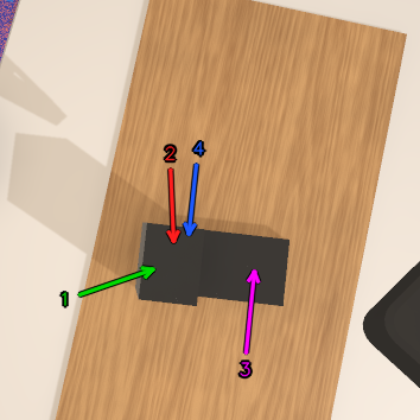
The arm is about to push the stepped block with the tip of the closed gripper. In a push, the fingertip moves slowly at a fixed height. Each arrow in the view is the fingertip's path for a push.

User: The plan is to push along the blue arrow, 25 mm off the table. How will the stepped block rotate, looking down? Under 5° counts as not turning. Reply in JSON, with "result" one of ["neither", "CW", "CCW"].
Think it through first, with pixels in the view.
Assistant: The push goes from (196, 165) to (188, 233).
In the view, it goes mostly down.
The center of mass is at (185, 262).
The push's line passes through the center of mass.
Pushing down, through the center of mass, slides it with almost no turn.
Answer: {"result": "neither"}
